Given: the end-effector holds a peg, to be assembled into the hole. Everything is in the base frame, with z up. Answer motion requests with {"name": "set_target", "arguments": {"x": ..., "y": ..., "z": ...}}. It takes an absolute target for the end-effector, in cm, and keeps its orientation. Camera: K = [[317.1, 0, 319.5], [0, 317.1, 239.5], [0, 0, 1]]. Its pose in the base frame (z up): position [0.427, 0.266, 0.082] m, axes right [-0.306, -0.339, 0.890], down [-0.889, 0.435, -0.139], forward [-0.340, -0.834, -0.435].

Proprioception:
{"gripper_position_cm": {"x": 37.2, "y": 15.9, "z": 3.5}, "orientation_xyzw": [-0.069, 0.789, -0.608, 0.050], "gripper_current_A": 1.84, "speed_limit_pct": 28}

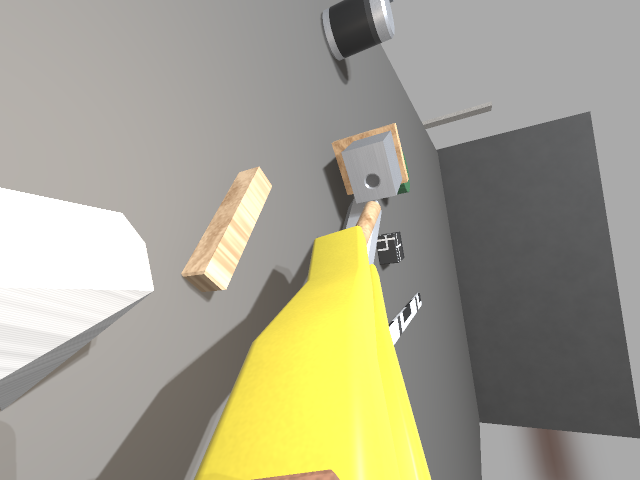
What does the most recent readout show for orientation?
[-0.069, 0.789, -0.608, 0.050]
